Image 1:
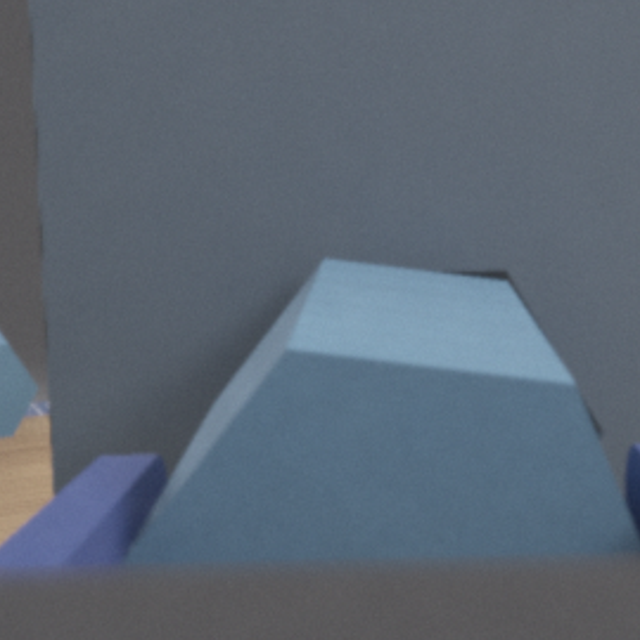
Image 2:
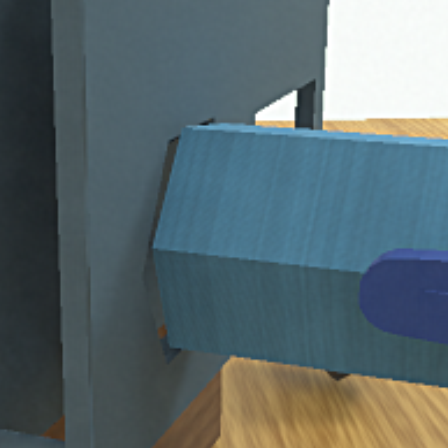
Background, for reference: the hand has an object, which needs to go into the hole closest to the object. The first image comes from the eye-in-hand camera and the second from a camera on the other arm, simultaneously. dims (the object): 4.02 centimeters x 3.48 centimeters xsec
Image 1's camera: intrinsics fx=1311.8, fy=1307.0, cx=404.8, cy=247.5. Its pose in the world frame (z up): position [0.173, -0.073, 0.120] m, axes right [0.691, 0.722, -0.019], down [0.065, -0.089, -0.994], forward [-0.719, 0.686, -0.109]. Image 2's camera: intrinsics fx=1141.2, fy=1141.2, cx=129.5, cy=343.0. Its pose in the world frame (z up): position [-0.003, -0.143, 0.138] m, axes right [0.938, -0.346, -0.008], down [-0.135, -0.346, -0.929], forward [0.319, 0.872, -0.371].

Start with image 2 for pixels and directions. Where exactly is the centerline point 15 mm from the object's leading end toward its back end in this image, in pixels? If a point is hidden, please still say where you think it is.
(285,241)
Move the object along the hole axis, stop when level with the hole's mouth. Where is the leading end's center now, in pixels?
(187,231)
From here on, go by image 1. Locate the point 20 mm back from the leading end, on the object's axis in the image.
(396,475)
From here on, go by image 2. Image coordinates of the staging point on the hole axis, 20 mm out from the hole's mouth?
(307,252)
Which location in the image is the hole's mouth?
(190,239)
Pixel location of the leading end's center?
(197,232)
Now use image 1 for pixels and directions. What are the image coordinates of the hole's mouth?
(412,437)
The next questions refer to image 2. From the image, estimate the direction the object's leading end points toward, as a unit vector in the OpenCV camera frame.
[-0.92, -0.14, 0.36]
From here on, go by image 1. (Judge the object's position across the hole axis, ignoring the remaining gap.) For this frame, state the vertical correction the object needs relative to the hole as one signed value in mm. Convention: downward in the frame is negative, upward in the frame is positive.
-2 mm
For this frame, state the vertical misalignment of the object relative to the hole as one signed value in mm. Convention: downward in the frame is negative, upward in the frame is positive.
+2 mm
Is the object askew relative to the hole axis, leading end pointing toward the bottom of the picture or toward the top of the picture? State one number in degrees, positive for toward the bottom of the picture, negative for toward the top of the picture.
0
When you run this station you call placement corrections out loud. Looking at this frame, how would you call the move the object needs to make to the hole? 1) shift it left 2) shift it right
2
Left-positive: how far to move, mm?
-2 mm
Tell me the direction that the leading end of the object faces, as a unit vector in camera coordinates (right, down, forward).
[-0.01, -0.11, 0.99]
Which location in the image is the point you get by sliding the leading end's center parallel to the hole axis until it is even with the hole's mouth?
(395,420)
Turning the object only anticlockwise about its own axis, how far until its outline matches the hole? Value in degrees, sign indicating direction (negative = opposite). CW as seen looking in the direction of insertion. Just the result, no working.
8
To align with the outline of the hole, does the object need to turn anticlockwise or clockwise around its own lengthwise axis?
anticlockwise
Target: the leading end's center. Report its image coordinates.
(395,424)
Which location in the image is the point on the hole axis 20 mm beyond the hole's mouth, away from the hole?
(415,489)
